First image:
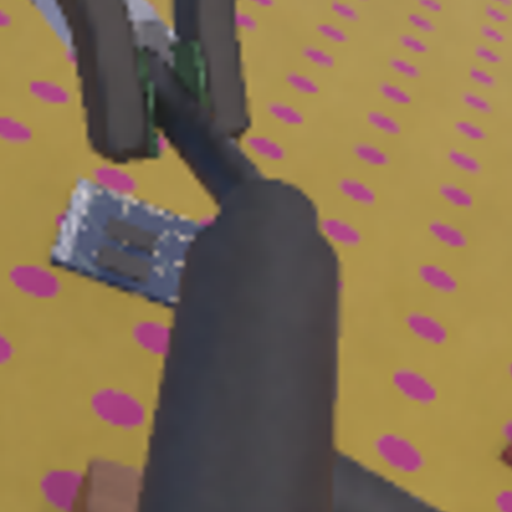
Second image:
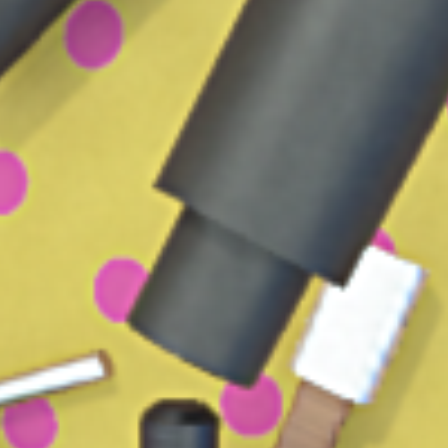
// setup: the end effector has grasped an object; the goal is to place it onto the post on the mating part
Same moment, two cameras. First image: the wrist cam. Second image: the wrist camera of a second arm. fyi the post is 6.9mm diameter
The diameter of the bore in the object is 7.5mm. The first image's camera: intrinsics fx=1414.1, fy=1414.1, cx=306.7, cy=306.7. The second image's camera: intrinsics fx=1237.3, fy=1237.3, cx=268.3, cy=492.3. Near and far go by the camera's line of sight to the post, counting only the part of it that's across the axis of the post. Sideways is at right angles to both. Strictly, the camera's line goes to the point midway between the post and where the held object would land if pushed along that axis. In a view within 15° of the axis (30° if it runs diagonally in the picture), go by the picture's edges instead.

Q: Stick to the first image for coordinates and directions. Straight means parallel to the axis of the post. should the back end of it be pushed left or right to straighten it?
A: right
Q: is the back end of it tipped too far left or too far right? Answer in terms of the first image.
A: left
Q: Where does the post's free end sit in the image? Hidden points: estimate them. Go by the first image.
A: (259, 213)
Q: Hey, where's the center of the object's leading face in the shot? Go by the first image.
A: (267, 220)
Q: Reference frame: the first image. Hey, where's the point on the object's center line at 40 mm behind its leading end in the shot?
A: (240, 459)
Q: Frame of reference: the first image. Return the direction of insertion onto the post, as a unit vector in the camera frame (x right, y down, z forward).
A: [-0.39, -0.51, 0.77]
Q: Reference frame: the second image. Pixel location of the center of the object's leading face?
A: (189, 356)
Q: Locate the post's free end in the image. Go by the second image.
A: (180, 404)
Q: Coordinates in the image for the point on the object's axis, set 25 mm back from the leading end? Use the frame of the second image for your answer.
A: (333, 79)
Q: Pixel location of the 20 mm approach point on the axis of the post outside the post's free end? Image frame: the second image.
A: (187, 162)
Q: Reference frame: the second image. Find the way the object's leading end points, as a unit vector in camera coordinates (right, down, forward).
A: [-0.47, 0.87, 0.17]
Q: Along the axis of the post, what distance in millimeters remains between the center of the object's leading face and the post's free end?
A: 4.5 mm
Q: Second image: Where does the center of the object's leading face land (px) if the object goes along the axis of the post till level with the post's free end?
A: (187, 408)
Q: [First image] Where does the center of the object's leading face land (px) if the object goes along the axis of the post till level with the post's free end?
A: (253, 203)
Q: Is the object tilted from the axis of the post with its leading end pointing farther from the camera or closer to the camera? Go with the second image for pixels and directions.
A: closer
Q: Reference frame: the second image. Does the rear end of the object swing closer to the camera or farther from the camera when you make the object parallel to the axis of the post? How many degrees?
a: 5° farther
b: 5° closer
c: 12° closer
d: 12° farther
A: b
